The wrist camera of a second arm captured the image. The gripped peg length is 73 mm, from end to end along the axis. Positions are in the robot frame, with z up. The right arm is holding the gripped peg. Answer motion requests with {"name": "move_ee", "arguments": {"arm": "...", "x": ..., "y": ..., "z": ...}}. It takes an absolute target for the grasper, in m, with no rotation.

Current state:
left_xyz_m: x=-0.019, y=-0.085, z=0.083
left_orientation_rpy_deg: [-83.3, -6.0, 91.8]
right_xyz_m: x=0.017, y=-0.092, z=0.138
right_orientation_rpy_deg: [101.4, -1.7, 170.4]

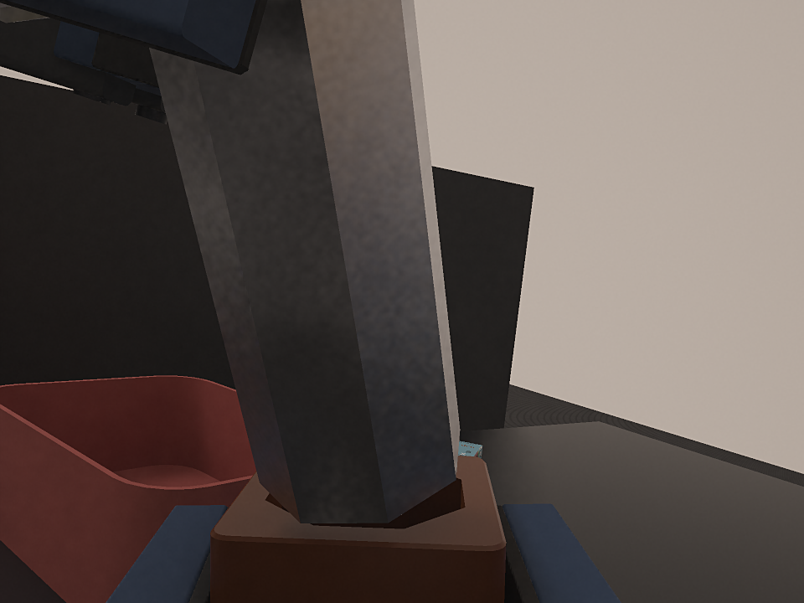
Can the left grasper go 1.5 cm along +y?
{"name": "move_ee", "arguments": {"arm": "left", "x": -0.019, "y": -0.070, "z": 0.083}}
